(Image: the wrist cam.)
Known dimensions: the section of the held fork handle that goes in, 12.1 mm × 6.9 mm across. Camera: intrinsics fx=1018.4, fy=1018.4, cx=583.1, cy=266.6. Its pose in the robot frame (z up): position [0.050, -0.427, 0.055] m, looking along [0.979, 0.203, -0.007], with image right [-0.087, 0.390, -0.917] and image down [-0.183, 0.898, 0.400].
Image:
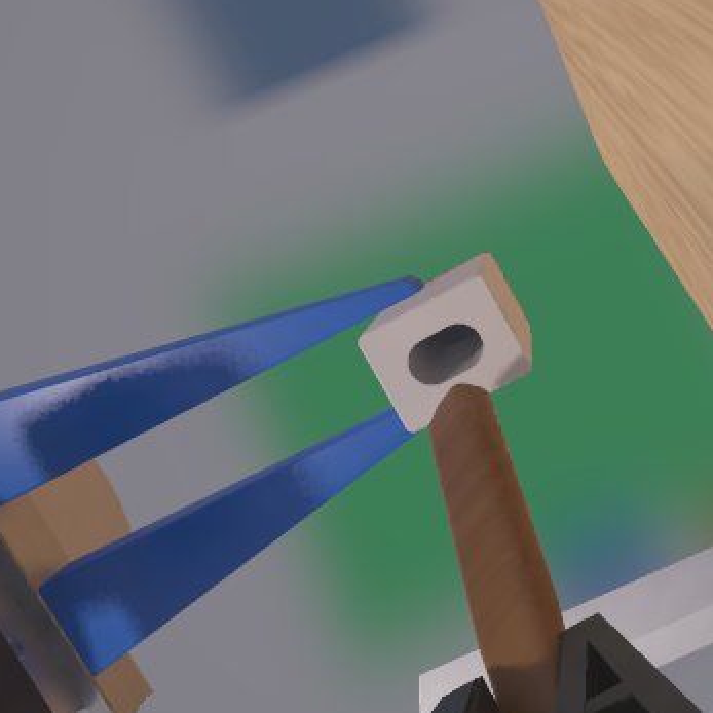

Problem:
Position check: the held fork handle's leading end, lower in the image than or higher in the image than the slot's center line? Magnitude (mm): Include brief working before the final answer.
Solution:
Leading end at x=455, y=401, slot at x=445, y=354
Gap along the axis ≈ 10.0 mm
Pushed straight in, it lands at x=459, y=386
Its miss has a component of 31.8 px toward the bottom of the picture
Scale that way ≈ 5.89 px/mm
Offset = 31.8 / 5.89 = 5.4 mm
Final answer: lower, 5.4 mm
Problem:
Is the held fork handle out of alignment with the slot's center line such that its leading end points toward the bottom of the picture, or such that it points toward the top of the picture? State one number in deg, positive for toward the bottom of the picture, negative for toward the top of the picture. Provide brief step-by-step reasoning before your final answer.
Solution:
Leading end at x=455, y=401
50 mm back along its center line: x=527, y=654
If it were straight, that would be at x=425, y=516
The difference has a component of 159.5 px toward the bottom of the picture
At about 8.5 px/mm, that's 159.5 / 8.5 = 18.8 mm
Its tail end leans asin(18.8 / 50) = 22° that way, so its leading end points toward the top of the picture
Final answer: -22
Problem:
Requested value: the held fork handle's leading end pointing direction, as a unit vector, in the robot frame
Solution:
[0.93, -0.37, 0.05]
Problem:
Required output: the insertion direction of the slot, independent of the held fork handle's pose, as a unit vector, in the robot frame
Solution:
[1.00, 0.07, 0.00]
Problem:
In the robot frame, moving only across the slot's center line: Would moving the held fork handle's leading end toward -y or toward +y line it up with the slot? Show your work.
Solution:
Move to the right ≈ -2.2 mm, along [-0.03, 0.40, -0.92]
Move toward the bottom of the picture ≈ -5.4 mm, along [-0.07, 0.92, 0.40]
y: -2.2 × 0.4 + -5.4 × 0.92 = -5.8 mm
Final answer: -y
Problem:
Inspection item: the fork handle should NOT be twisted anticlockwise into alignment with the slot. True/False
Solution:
True
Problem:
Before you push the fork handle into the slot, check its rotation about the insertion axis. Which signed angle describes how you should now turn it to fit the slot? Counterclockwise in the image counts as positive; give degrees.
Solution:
-28°
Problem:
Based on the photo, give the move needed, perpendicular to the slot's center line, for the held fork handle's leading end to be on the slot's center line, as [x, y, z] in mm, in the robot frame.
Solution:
[0.4, -5.8, -0.1]
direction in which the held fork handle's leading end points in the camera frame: [-0.27, -0.48, 0.84]
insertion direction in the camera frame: [-0.06, -0.12, 0.99]
